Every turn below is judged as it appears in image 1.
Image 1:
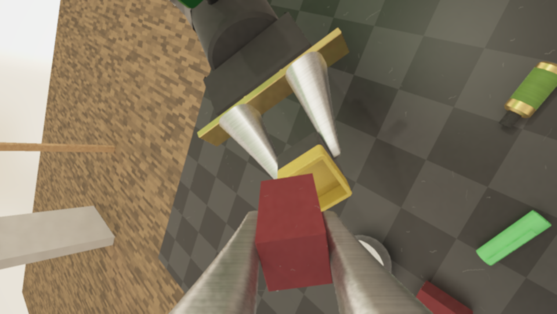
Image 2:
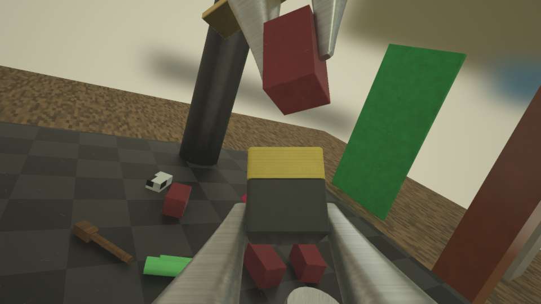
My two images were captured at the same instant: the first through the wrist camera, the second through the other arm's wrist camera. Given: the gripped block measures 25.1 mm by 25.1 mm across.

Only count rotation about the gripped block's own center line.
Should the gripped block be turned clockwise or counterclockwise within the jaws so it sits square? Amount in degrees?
clockwise, 10°
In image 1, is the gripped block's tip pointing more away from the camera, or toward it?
away
